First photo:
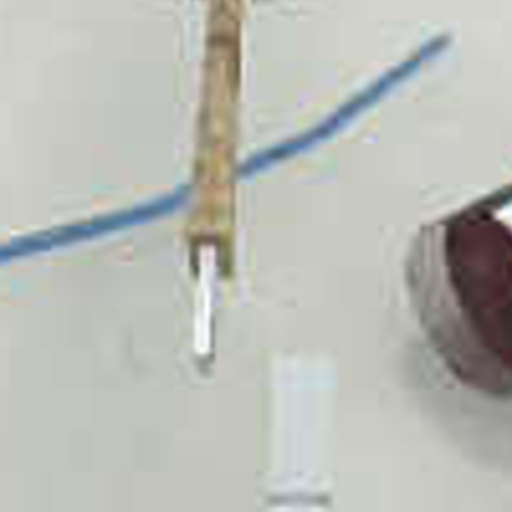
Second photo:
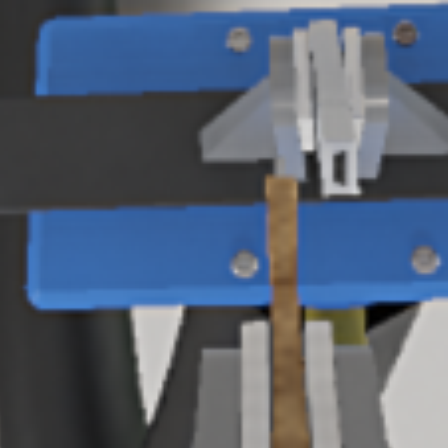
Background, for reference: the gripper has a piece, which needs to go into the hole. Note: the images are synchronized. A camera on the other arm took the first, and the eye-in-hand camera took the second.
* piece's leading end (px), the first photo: [203, 365]
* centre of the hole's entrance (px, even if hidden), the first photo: [302, 373]
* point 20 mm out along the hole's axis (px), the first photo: [307, 128]
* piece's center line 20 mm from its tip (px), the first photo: [218, 122]
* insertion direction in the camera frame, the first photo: [-0.04, 0.77, -0.64]
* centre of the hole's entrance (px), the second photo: [340, 168]
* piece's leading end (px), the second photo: [280, 171]
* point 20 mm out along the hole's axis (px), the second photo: [354, 267]
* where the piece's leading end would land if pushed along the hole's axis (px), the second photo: [280, 168]
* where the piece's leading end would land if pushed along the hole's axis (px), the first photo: [202, 371]
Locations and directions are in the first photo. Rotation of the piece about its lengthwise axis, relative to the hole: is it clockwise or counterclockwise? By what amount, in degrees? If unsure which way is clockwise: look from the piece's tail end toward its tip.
Can't tell exactly from this view: somewhere between 21 degrees clockwise and 9 degrees counterclockwise. I'd look again from closer, or from another side.
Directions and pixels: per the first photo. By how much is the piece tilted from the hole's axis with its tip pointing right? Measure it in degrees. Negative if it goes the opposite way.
0
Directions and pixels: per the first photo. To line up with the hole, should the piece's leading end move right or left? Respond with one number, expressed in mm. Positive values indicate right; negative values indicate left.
7.1
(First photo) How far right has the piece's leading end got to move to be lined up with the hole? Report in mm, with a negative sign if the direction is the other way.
7.1
